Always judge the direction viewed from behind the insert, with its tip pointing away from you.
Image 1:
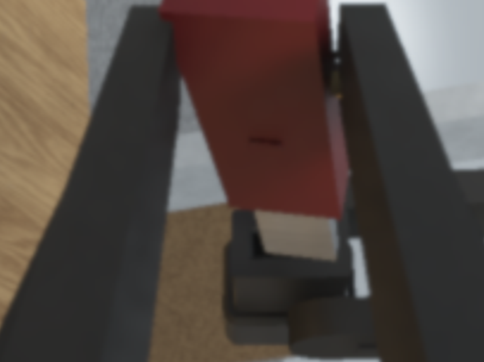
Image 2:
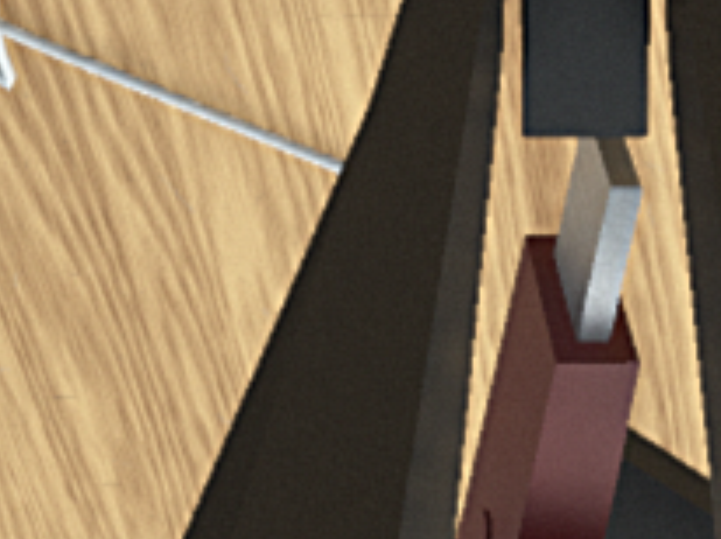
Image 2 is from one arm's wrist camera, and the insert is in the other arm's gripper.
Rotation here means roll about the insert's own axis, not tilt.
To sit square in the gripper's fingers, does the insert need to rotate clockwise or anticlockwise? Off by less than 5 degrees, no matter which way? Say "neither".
anticlockwise
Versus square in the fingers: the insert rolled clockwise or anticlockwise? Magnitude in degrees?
12 degrees clockwise
